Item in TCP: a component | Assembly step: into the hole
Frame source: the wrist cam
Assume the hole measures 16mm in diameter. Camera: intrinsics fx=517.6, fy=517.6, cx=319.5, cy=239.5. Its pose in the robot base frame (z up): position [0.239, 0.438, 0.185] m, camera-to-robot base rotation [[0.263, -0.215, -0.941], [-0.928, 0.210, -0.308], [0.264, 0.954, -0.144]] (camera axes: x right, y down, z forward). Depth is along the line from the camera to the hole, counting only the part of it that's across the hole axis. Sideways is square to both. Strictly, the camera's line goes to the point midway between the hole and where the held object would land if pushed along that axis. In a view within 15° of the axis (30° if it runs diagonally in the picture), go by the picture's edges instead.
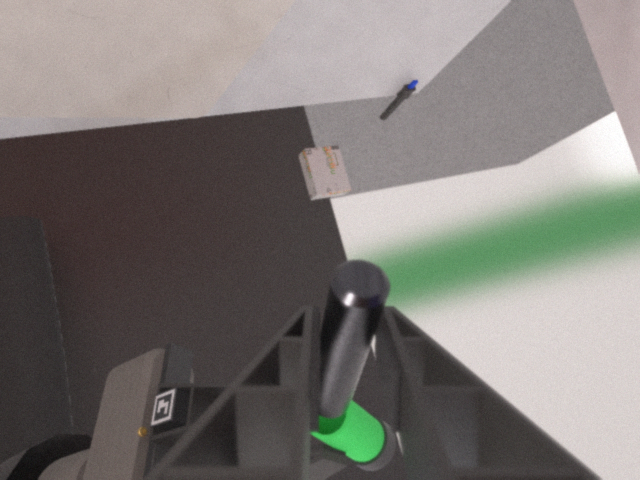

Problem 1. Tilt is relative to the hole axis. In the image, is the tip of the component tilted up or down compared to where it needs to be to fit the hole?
down

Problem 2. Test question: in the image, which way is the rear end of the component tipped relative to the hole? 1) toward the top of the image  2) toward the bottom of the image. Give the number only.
1

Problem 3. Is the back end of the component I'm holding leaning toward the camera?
Yes.

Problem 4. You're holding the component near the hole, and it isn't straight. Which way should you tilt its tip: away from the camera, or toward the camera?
toward

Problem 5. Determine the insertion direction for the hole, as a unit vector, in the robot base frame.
[-0.67, -0.52, 0.53]

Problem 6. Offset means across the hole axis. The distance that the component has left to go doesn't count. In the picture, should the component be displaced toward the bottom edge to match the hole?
Yes

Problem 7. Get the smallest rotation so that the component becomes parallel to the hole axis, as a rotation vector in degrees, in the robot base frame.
[15, 8, 27]

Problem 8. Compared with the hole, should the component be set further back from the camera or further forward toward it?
Further back

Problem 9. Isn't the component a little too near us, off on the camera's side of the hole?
Yes

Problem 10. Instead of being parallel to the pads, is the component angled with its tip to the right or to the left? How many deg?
Left, 6 deg
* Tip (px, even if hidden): (328, 399)
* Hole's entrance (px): (327, 413)
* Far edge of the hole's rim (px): (313, 402)
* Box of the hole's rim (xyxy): [308, 392, 346, 435]
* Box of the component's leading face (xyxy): [313, 384, 344, 415]
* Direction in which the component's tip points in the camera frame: [-0.10, 0.64, 0.76]
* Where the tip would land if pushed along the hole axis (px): (337, 405)
